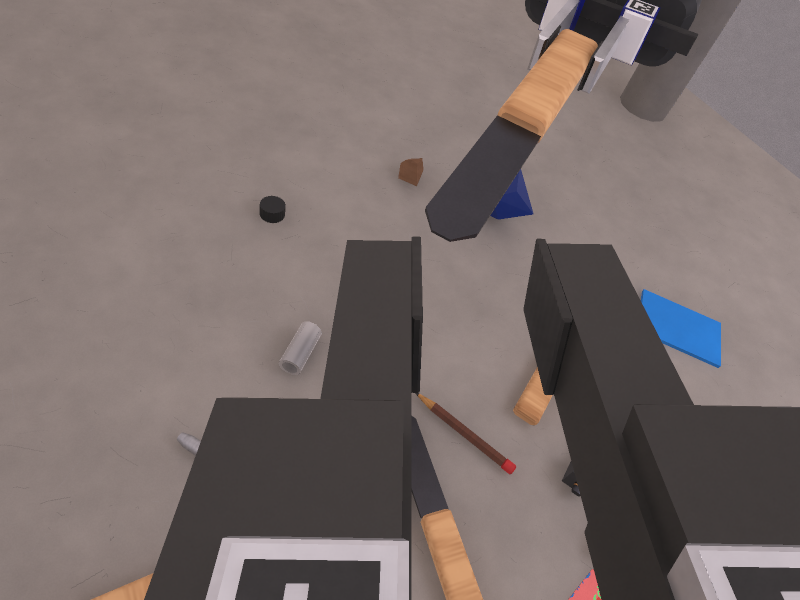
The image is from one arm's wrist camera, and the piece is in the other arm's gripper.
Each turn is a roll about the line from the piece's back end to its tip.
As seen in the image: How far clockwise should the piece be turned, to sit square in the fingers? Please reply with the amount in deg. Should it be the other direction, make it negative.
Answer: -3

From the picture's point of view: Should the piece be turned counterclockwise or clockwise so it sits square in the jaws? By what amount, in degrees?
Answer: 3° counterclockwise
